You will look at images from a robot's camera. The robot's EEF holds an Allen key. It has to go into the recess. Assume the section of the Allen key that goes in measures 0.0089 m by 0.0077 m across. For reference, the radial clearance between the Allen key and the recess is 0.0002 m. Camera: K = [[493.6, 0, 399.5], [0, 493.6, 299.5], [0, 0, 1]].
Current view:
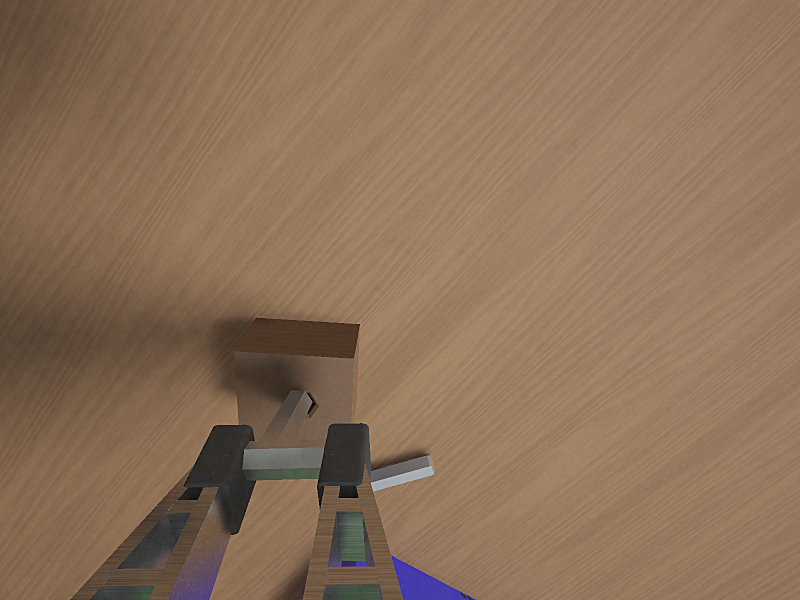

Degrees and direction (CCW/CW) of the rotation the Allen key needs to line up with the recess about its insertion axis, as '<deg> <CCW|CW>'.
5 CW
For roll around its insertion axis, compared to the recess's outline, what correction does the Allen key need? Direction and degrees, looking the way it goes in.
Clockwise 5°
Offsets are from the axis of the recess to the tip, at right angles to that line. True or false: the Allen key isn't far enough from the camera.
True
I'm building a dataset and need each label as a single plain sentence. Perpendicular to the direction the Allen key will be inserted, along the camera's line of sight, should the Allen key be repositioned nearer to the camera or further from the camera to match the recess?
It should be repositioned further from the camera.
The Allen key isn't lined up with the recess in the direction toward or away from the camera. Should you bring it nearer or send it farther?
Farther
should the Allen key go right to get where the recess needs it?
yes
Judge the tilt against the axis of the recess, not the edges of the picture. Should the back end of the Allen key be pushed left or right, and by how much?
Right, 4°
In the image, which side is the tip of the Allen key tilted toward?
Right
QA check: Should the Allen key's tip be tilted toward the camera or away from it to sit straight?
The tip should be tilted 14° toward the camera.
